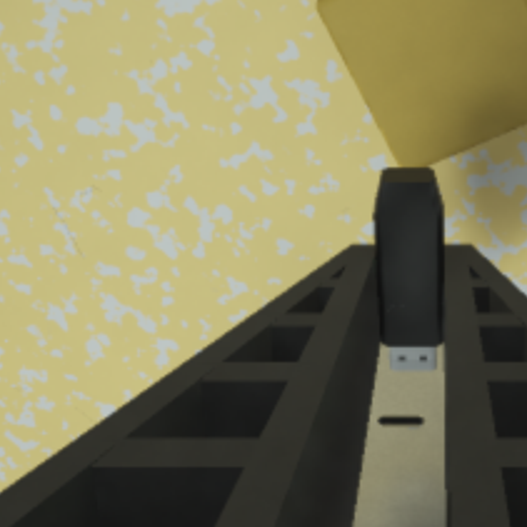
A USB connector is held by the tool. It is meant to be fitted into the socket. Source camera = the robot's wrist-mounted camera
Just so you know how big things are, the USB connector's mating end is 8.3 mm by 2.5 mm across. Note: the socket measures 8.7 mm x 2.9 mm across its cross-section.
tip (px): [413, 366]
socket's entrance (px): [400, 420]
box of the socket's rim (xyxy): [377, 415, 423, 426]
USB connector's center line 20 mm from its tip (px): [410, 276]
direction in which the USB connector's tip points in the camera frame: [0.00, 0.82, 0.58]
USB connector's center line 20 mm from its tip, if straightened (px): [409, 264]
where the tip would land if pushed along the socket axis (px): [416, 435]

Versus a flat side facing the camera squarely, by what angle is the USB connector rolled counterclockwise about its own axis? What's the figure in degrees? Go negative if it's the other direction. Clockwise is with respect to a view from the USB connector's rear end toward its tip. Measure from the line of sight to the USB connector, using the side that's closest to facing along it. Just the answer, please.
-3.0

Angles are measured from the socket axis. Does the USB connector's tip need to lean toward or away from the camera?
It needs to lean toward the camera.

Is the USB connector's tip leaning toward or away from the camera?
It's leaning away from the camera.

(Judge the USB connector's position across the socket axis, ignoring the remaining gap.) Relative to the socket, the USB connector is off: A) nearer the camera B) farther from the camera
A
